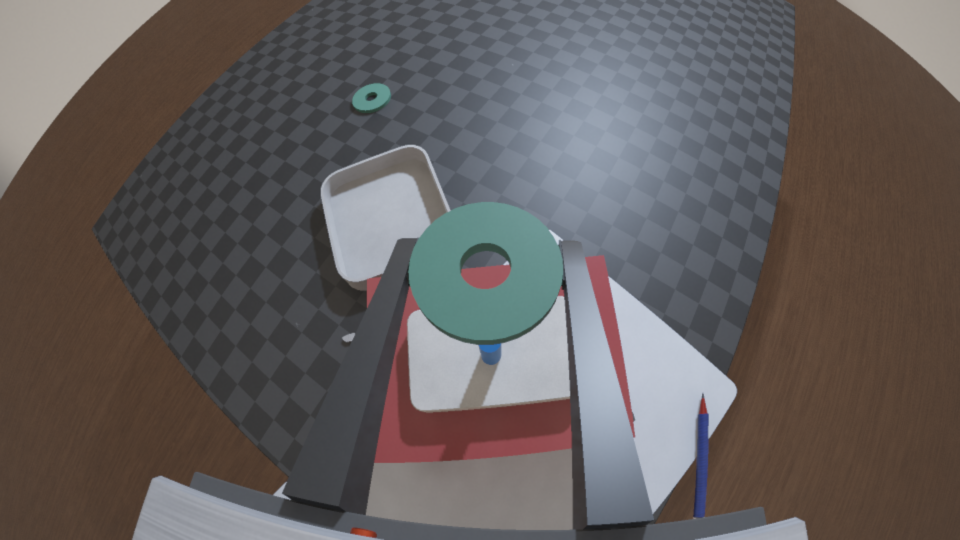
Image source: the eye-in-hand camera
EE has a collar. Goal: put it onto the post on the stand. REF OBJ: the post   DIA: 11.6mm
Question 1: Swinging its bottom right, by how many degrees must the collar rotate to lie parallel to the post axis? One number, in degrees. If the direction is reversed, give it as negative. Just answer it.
-1
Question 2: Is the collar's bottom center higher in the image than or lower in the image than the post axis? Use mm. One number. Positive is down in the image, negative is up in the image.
-5.1
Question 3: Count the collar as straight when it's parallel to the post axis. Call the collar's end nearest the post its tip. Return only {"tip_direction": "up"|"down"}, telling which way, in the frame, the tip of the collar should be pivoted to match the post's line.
{"tip_direction": "up"}
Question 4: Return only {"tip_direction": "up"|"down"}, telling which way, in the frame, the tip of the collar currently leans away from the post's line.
{"tip_direction": "down"}
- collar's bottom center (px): [486, 273]
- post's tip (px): [489, 340]
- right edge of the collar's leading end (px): [560, 271]
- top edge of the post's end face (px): [489, 329]
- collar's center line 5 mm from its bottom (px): [485, 265]
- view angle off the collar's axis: 26°
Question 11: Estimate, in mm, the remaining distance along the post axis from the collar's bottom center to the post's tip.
Unclear when looking along the axis: roughly 61 to 81 mm. A side view would help.
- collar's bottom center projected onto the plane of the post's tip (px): [491, 330]
